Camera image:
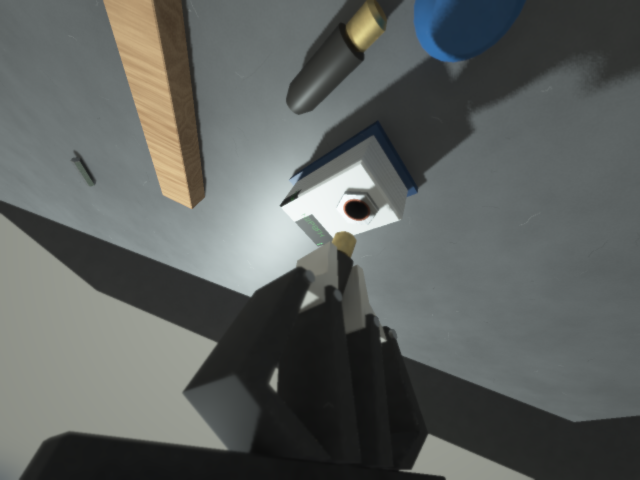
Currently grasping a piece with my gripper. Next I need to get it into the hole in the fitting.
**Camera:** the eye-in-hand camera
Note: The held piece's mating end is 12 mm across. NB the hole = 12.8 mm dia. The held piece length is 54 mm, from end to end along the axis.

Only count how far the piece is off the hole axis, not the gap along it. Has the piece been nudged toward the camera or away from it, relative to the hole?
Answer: Away from it
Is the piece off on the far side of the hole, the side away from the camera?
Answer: Yes
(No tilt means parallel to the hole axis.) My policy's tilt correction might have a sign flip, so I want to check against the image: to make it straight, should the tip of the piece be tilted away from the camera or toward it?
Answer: The tip should be tilted away from the camera.
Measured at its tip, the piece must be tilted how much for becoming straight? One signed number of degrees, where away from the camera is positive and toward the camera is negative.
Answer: +14°
